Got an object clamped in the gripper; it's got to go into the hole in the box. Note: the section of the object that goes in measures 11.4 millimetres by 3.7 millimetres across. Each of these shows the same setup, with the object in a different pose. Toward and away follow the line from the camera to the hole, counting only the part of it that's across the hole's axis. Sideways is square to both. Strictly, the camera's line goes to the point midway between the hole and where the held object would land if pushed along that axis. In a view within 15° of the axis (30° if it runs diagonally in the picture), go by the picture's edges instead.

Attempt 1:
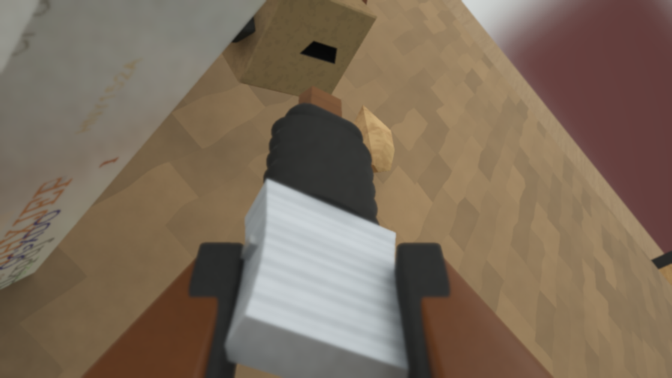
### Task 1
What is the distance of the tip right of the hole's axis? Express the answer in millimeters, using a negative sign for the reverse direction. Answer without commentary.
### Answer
-7.0
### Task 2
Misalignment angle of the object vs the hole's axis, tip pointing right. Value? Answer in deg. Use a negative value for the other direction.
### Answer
+15
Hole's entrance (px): x=321, y=51
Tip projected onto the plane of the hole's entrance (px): x=280, y=38

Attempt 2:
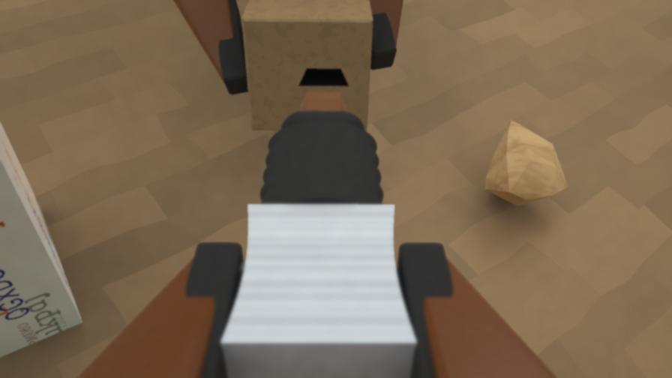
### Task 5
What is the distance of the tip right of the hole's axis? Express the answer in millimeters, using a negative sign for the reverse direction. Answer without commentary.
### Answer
0.0
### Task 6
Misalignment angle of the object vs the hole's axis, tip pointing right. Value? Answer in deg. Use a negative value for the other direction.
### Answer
0
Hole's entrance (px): x=323, y=77
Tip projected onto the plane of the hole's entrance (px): x=323, y=77

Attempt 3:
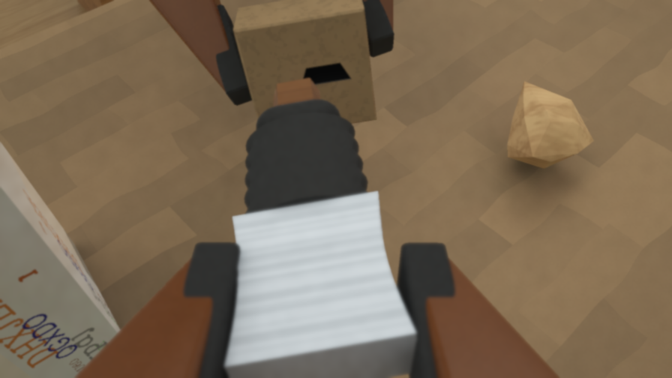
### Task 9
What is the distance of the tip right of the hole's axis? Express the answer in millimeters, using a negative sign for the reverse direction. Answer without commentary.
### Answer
-7.6
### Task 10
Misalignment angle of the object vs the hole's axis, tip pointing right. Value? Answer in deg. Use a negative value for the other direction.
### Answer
-3
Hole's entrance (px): x=324, y=74
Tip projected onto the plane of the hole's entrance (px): x=294, y=67

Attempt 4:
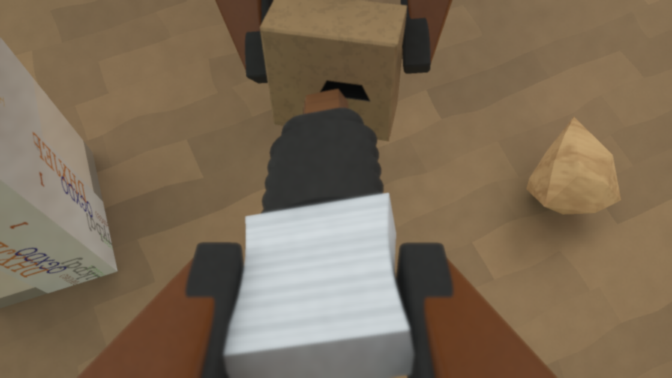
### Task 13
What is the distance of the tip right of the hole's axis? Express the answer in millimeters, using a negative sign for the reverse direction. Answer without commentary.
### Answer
-4.2
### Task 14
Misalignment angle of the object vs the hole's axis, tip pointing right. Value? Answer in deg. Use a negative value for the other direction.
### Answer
-9
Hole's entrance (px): x=344, y=90
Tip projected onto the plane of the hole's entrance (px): x=327, y=86

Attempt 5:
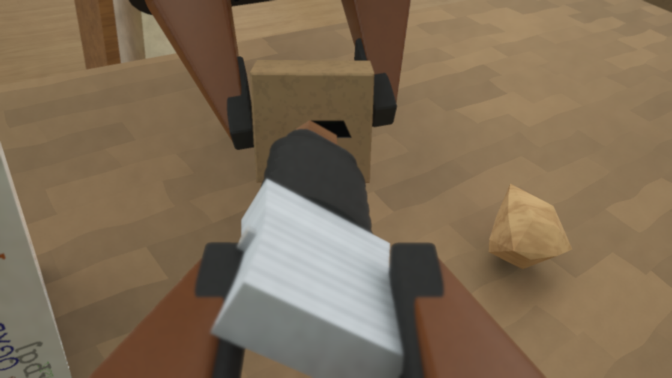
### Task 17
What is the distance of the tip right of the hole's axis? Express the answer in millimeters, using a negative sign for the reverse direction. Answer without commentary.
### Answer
-2.1
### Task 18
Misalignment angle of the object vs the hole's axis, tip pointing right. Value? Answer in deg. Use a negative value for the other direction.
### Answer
0
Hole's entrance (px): x=327, y=129
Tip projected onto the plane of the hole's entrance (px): x=319, y=121

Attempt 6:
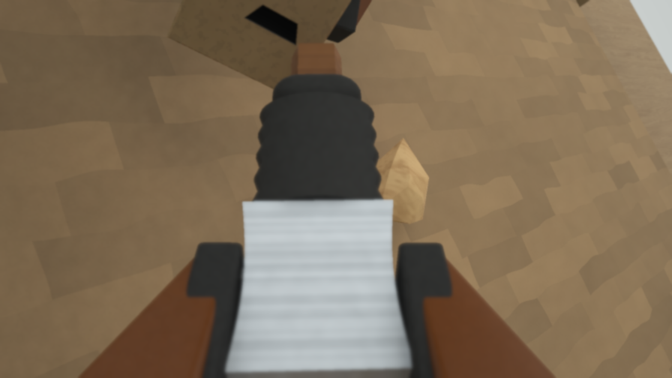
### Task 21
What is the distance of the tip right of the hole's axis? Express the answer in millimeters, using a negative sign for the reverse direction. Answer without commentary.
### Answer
+9.7
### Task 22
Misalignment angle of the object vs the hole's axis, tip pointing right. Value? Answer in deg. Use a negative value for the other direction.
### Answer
-1
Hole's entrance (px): x=275, y=23
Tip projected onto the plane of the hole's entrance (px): x=316, y=39

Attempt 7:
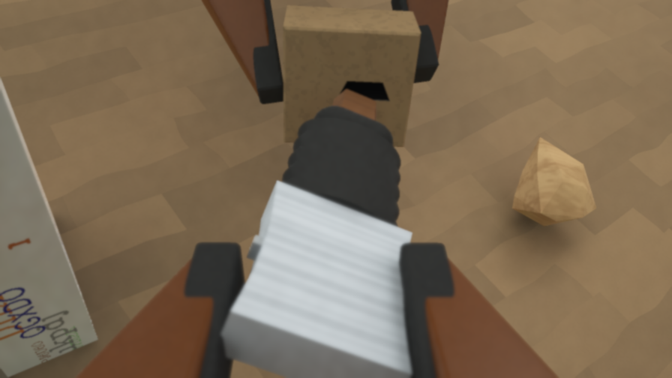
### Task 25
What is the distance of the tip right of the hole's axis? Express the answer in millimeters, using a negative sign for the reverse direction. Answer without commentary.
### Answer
-1.7
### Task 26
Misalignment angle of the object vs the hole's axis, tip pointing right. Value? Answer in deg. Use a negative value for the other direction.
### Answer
+7
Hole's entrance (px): x=364, y=90
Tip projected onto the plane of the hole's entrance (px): x=357, y=93

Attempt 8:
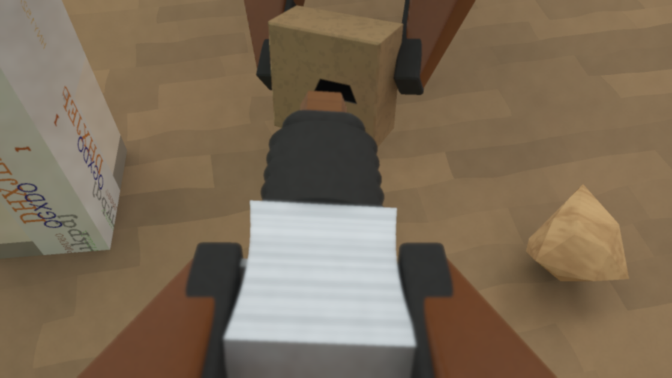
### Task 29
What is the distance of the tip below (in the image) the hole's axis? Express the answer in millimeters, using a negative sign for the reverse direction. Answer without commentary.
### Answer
-0.3
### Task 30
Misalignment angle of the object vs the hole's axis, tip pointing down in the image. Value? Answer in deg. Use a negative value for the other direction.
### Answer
-20
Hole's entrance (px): x=334, y=90
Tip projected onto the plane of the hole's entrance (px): x=346, y=78
